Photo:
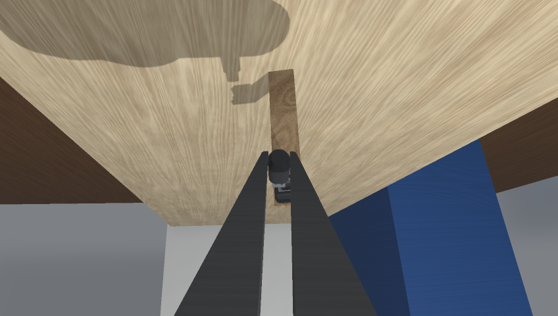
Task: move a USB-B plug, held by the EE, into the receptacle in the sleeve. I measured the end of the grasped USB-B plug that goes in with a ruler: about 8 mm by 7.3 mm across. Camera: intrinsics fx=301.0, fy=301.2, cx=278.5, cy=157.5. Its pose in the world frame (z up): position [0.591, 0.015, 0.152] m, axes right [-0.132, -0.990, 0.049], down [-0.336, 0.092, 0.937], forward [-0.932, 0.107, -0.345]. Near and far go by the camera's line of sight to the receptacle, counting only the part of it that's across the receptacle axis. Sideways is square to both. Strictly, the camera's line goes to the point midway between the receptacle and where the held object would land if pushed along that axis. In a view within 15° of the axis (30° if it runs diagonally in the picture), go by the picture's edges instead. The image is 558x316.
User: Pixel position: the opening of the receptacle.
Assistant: (285, 184)

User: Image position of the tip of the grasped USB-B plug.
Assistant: (278, 181)

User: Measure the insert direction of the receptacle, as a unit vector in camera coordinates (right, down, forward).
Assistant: [0.13, 0.34, 0.93]

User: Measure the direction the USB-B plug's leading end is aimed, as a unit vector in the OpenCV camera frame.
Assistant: [-0.01, 0.43, 0.90]

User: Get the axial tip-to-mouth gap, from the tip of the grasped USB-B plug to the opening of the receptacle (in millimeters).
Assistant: 7.9 mm

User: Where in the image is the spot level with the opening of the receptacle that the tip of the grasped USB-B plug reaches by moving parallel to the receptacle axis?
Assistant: (280, 185)

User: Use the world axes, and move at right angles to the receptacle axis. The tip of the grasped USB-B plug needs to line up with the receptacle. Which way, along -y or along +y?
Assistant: -y

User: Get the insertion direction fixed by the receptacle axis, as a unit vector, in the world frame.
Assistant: [-1.00, 0.00, 0.00]

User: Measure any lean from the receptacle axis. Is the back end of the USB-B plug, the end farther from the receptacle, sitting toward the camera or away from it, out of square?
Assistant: Away from it

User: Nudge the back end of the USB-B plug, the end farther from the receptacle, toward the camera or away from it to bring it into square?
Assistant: Toward the camera

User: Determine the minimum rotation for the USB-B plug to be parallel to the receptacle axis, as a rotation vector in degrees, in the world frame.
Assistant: [0, -5, 8]

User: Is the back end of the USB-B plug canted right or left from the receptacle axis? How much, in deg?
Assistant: right, 9°

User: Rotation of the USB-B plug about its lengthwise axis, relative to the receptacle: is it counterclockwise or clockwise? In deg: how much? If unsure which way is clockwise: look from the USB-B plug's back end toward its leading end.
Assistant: clockwise, 3°

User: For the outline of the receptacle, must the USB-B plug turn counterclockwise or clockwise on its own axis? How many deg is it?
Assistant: counterclockwise, 3°
